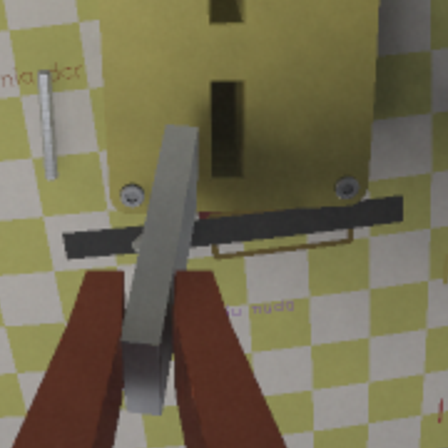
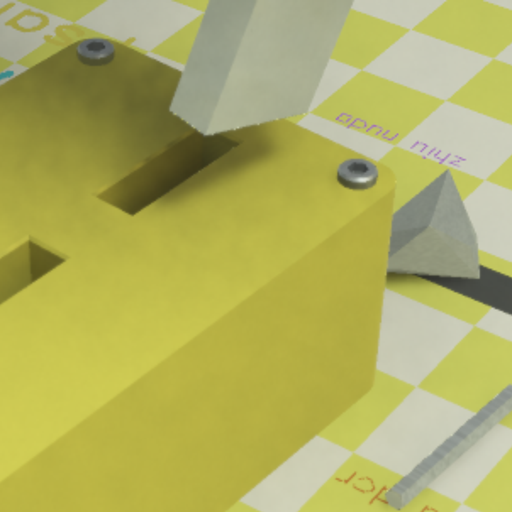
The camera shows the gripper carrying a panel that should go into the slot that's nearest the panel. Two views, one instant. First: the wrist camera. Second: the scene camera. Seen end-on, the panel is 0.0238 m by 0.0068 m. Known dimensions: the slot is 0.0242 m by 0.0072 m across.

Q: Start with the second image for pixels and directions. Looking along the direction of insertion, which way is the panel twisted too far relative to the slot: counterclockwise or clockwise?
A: clockwise

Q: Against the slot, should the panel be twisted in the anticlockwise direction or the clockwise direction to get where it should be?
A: anticlockwise

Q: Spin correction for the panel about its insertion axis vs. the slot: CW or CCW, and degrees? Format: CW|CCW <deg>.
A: CCW 2

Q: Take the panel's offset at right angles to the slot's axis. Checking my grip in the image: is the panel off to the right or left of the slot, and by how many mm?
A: Right, 10.0 mm

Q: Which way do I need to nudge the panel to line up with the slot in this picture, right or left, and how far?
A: Left, 10.0 mm

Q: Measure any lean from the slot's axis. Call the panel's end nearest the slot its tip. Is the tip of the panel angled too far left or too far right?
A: Too far left

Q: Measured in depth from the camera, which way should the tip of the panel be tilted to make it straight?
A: Away from the camera

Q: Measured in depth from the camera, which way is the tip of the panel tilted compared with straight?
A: Toward the camera

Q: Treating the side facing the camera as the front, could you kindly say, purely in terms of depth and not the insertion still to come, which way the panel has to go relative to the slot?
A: Toward the back
